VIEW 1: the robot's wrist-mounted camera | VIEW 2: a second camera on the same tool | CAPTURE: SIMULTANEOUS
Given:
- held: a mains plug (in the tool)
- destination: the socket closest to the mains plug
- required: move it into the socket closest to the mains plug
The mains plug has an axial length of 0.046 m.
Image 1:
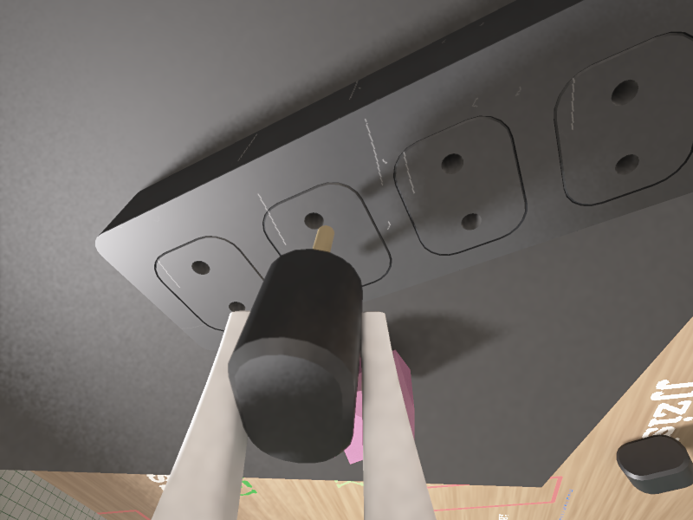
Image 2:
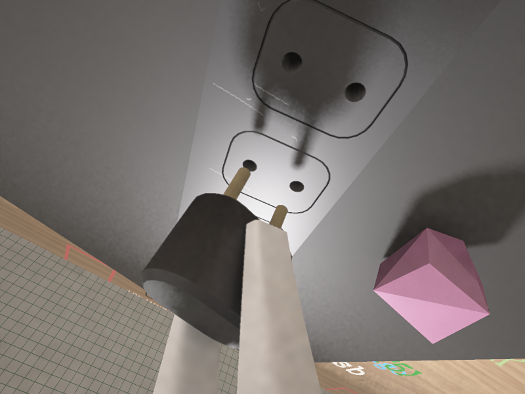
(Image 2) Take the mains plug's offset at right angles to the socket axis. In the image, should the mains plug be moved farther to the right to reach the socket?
Yes

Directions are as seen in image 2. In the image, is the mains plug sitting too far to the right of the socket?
No

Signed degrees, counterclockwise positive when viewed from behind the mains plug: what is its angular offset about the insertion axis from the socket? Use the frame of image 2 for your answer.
-25

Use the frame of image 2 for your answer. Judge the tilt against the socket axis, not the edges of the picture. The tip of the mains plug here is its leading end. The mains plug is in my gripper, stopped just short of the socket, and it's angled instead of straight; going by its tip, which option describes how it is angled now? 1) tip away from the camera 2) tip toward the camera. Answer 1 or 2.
2

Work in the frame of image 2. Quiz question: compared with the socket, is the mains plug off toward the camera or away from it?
Toward it

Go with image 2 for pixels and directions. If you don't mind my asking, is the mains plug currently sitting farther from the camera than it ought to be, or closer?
closer

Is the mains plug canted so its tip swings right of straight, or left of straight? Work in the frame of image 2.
Right

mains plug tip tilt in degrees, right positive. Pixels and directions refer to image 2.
5

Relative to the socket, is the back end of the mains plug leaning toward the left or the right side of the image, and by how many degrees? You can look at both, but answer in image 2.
Toward the left side, 5 degrees
